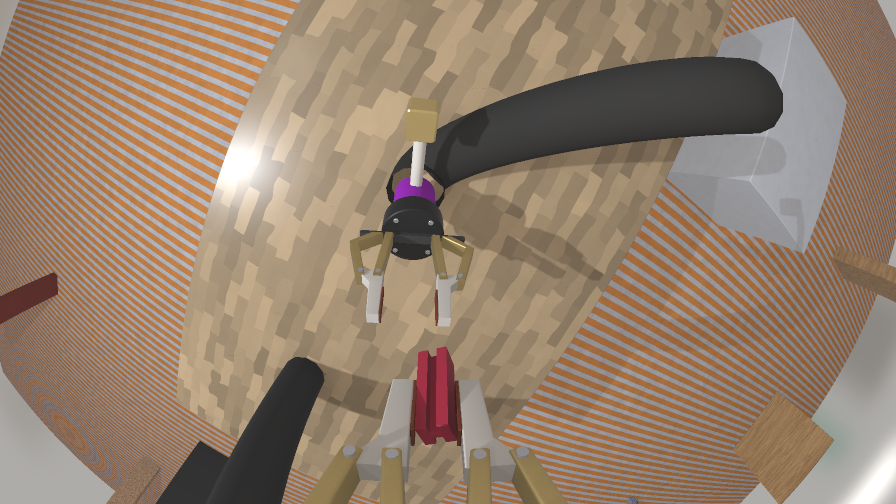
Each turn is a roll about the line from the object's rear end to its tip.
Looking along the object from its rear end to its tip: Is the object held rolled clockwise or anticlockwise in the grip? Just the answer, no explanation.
Anticlockwise
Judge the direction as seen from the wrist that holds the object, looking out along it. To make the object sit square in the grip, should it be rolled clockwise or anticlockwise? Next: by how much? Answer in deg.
Clockwise, 17.3°
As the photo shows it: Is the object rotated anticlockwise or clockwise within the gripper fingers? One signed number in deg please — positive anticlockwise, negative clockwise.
+17.3
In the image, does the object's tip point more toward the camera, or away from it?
Away
